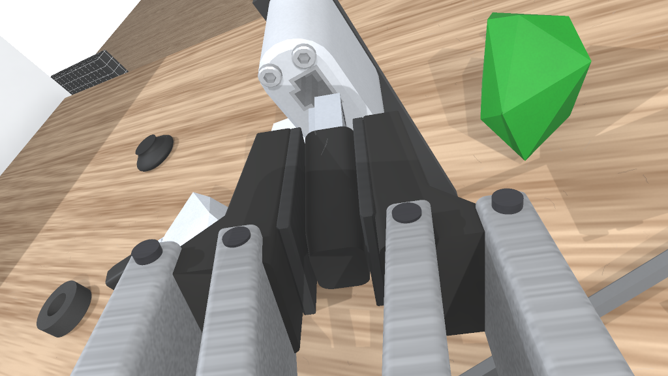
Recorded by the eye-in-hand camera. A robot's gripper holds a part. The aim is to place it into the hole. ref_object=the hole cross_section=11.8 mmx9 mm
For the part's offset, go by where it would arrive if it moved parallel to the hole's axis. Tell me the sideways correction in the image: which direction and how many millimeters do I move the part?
Left, 3.8 mm

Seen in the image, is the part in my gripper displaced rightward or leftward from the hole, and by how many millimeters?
Rightward, 3.8 mm

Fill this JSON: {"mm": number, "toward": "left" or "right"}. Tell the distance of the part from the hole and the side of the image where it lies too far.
{"mm": 3.8, "toward": "right"}

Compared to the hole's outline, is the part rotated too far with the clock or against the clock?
with

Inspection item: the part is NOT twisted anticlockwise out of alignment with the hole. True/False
True

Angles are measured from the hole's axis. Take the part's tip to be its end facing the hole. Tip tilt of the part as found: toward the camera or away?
As found, the tip is tilted 2° toward the camera.

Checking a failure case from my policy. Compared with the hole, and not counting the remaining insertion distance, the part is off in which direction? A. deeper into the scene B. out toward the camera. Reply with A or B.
A
